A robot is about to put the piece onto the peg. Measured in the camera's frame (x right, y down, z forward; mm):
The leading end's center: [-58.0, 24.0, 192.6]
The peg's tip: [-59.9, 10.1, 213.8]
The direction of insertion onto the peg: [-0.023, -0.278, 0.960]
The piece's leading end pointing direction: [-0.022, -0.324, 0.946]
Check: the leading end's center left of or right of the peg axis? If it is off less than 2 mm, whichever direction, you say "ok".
ok
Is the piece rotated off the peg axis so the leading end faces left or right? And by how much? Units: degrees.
0°
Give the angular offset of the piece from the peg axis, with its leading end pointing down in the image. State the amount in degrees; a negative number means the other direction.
-3
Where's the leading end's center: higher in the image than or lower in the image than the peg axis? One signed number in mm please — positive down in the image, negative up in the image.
7.5
